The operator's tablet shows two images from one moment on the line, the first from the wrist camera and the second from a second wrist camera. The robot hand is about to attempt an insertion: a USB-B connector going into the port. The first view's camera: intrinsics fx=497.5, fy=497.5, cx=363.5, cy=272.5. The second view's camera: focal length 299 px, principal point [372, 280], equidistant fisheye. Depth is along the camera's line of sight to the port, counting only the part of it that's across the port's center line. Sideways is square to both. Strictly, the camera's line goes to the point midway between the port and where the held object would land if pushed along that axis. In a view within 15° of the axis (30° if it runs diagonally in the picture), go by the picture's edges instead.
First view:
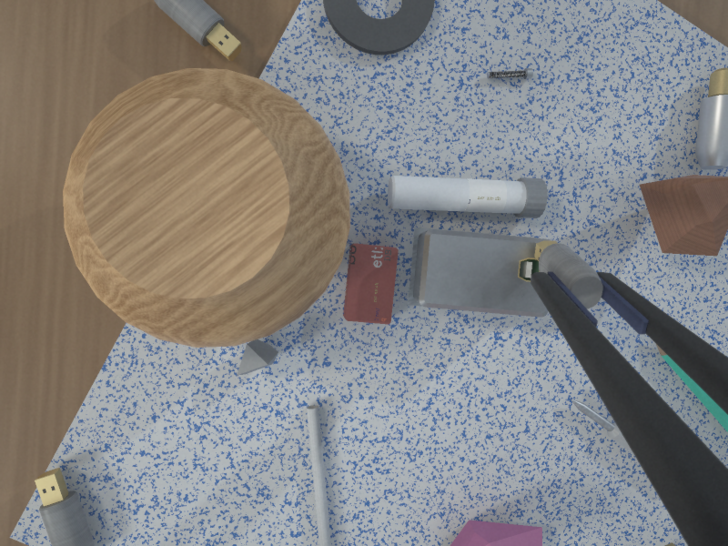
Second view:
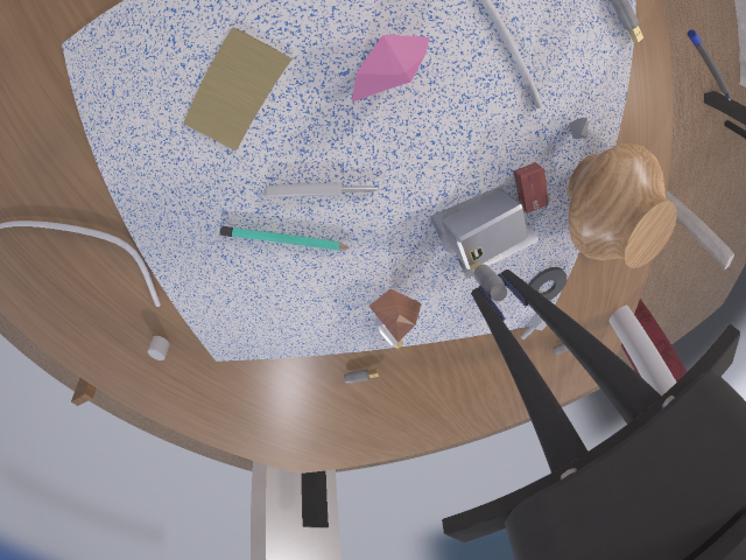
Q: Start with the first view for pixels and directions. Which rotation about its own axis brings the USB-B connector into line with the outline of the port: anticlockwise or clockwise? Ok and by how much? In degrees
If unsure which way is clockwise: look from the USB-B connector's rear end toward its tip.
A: clockwise, 5 degrees
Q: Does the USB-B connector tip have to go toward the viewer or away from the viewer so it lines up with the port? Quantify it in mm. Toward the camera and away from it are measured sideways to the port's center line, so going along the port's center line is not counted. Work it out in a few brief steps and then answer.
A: The first view: tip at [544, 249], port at [529, 269]
The second view: tip at [477, 267], port at [477, 254]
Let g be the gap along the axis, d the offset away from the first view's camera, and s the offset downward in the first view
s ≈ -8.1 mm
In the first view it looks 4.9 mm out along the axis: 0.31 g + 0.95 d + 0.06 s = 4.9
In the second view it looks 7.5 mm out along the axis: 0.73 g - 0.13 d - 0.68 s = 7.5
Solving: g = 3.5 mm, d = 4.5 mm
So: toward, 4.5 mm
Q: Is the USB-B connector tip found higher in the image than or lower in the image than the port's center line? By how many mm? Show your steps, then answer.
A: Tip at [544, 249], port at [529, 269]
Gap along the axis ≈ 3.6 mm
Pushed straight in, it lands at [541, 250]
Its miss has a component of 20.0 px toward the top of the picture
Scale that way ≈ 2.46 px/mm
Offset = 20.0 / 2.46 = 8.1 mm
So: higher, 8.1 mm
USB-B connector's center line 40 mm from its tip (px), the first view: [585, 292]
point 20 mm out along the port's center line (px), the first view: [547, 271]
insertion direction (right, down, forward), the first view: [0.00, -0.03, 1.00]
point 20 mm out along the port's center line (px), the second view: [490, 271]
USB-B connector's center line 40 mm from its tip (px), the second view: [498, 292]
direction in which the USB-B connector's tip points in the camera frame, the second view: [0.00, -0.38, 0.92]
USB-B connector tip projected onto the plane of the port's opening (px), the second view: [474, 264]
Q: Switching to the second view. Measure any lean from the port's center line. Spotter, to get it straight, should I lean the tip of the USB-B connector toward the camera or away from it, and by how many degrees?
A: Toward the camera, 21°
